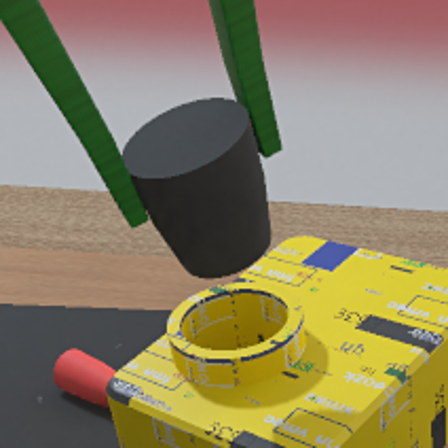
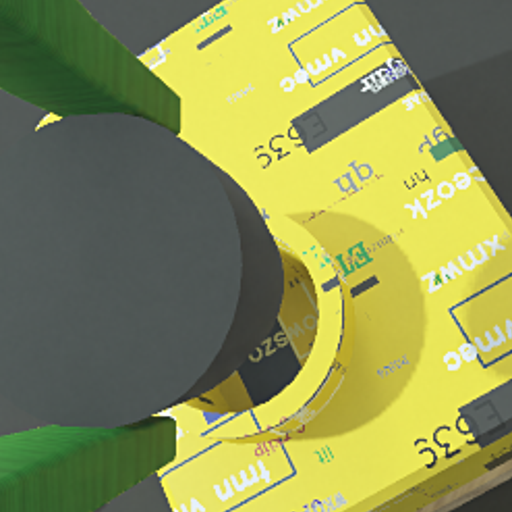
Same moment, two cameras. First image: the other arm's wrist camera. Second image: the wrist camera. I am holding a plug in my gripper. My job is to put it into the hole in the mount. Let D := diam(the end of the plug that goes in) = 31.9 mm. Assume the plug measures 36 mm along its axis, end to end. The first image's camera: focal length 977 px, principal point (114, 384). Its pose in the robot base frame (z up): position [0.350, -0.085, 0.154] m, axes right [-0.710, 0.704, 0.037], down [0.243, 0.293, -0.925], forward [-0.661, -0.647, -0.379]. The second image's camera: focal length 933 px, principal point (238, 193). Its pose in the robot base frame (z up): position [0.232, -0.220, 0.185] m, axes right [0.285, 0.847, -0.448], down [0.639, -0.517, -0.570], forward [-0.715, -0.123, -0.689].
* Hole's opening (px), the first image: (233, 318)
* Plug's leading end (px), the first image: (226, 247)
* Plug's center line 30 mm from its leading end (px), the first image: (191, 156)
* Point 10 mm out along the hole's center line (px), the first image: (229, 289)
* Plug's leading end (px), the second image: (197, 281)
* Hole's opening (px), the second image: (227, 317)
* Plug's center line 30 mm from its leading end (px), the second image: (112, 270)
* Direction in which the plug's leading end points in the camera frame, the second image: [0.28, 0.13, 0.95]
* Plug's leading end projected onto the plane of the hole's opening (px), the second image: (254, 319)
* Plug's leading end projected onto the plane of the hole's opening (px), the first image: (238, 327)
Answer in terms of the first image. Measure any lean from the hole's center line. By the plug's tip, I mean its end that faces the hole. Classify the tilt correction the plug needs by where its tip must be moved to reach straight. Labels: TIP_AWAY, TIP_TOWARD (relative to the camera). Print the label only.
TIP_TOWARD
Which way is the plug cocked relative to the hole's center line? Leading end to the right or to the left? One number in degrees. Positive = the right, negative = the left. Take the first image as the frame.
10.0
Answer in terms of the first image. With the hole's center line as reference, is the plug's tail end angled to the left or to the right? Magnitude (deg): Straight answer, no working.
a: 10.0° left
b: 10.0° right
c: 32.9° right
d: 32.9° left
a
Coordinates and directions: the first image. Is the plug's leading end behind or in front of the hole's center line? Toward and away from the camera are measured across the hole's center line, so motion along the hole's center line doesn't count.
In front
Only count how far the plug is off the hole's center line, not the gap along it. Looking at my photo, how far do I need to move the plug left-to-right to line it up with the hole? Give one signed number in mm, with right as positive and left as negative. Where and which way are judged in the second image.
-4.9 mm
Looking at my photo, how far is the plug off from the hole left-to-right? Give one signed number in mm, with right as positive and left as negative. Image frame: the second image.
+4.9 mm
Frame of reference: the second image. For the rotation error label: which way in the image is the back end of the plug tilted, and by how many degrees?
Right, 2.6°
